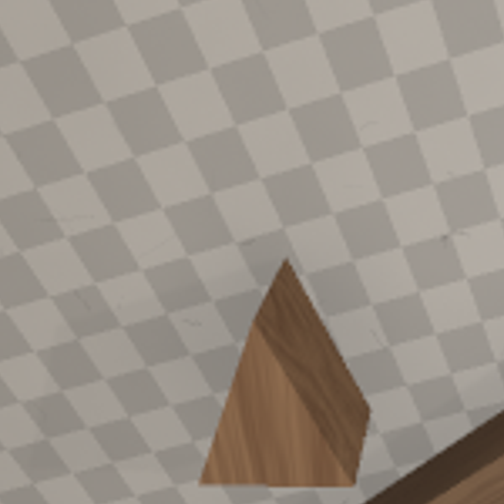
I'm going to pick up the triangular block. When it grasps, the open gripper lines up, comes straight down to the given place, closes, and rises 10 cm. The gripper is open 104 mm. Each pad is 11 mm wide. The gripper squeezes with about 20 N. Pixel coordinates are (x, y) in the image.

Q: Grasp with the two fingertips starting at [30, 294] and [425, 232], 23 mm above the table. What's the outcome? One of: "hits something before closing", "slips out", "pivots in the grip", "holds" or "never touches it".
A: never touches it
